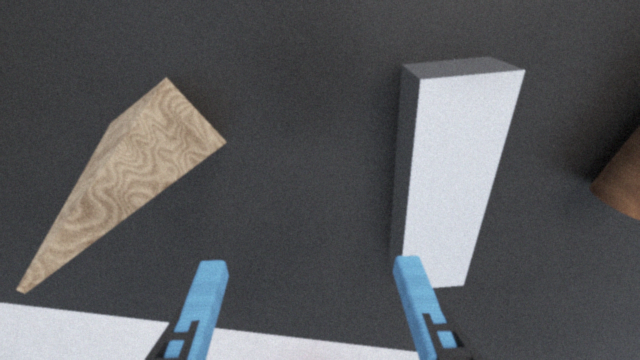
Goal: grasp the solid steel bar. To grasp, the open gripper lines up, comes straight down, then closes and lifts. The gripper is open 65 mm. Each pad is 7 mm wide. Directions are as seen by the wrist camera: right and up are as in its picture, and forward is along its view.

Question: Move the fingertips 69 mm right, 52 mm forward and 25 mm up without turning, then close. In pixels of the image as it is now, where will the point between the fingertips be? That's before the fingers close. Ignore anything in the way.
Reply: (436, 195)

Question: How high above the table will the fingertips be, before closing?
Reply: 17 mm

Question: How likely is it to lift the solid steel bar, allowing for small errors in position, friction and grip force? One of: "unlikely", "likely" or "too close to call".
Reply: likely

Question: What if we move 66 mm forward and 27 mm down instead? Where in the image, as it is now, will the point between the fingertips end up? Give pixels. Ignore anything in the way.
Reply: (314, 279)

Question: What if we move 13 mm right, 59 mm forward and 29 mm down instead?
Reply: (336, 285)
